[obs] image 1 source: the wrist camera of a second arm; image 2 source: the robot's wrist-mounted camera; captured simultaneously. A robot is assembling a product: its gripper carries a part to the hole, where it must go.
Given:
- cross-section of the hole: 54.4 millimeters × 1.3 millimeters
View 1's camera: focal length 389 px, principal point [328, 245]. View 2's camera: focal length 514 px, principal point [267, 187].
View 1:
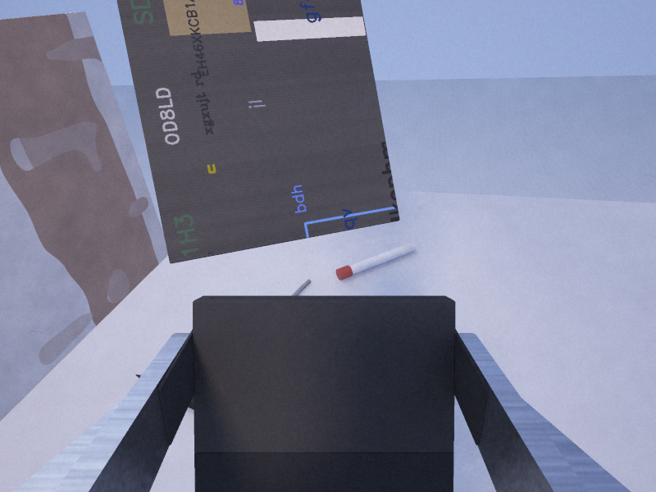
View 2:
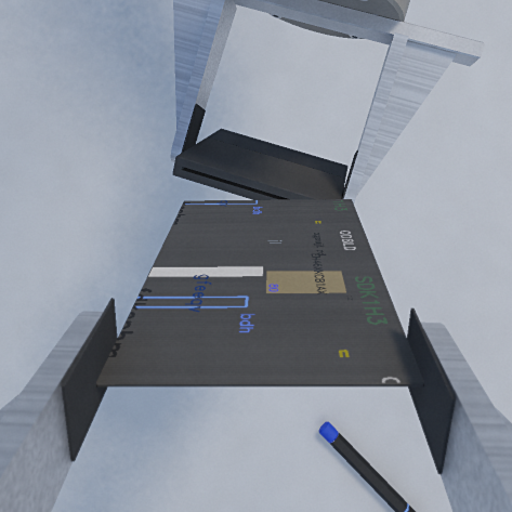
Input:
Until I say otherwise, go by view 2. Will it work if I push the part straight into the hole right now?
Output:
Not yet. Swing the part's back end 10° to the left and 2° toward the top of the picture, pivoting on its tip. Turn it 15° clockwise, as seen from its back end. Shift the part 7.6 mm to the left and 0.9 mm toward the bottom of the picture. Then push it straight in.
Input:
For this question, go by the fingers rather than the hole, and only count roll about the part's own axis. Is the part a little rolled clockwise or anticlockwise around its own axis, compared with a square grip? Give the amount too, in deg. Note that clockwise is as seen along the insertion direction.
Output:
Anticlockwise, 2°
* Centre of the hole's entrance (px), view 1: [324, 297]
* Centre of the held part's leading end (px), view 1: [293, 240]
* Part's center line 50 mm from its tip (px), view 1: [252, 23]
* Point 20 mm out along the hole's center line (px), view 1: [324, 213]
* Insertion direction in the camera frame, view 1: [0.00, 1.00, 0.03]
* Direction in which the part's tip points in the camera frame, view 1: [0.18, 0.98, 0.04]
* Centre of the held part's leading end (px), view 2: [267, 201]
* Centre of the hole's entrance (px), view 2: [254, 190]
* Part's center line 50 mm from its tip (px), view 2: [264, 277]
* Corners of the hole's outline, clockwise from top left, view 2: [184, 167], [326, 210], [325, 213], [184, 170]
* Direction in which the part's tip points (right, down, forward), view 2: [0.02, -0.33, 0.94]
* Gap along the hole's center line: 13.7 mm
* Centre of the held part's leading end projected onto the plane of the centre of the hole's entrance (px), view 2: [275, 189]
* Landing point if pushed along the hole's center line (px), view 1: [293, 299]
